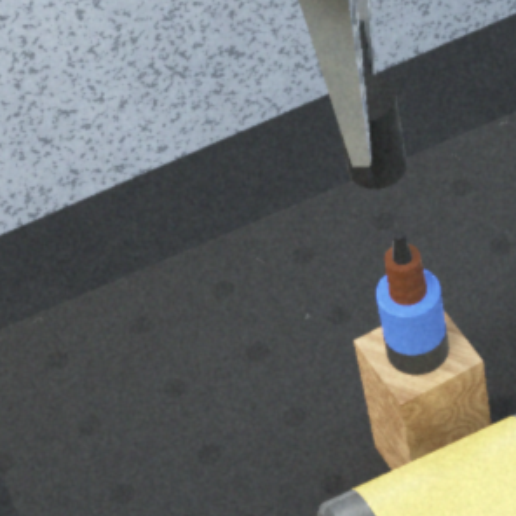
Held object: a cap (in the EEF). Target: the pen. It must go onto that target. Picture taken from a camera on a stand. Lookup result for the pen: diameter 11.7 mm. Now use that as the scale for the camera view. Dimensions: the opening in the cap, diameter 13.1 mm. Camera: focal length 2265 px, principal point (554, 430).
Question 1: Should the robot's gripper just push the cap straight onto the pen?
No. Swing the cap's rear end 2 degrees further from the camera, pivoting on its bottom. Shift the cap 2.7 mm to the right. Then guide it straight on.
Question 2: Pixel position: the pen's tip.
(398, 234)
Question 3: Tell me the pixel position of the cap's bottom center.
(377, 166)
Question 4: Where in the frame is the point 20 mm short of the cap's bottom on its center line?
(368, 119)
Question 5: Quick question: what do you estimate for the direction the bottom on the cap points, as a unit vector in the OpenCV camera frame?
[0.05, 0.53, 0.85]
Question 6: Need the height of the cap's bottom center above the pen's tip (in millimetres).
30.3 mm
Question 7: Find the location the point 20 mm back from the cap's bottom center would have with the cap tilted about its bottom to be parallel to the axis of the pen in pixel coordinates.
(368, 117)
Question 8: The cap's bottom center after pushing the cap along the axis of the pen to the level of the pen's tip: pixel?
(389, 235)
